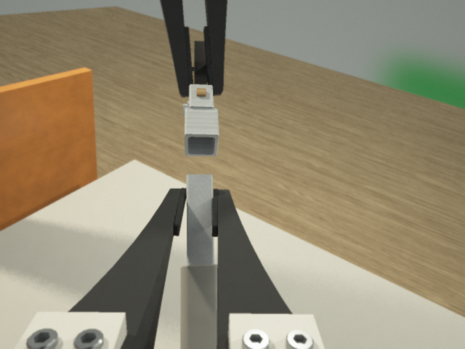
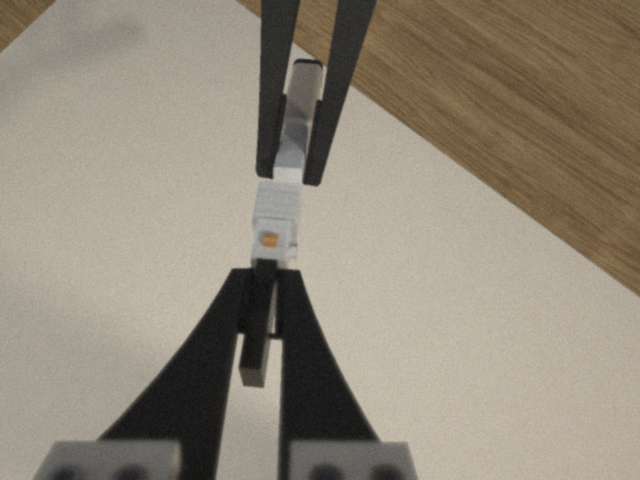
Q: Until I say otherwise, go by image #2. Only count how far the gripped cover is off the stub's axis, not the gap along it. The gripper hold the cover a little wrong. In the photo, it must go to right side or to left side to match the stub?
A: Right side
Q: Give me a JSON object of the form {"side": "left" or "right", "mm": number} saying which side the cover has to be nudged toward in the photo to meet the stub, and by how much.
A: {"side": "right", "mm": 1.5}
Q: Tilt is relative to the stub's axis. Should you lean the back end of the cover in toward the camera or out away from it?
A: toward
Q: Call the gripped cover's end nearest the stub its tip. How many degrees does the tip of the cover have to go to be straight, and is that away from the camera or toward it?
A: 18°, away from the camera
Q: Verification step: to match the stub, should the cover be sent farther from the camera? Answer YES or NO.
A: YES
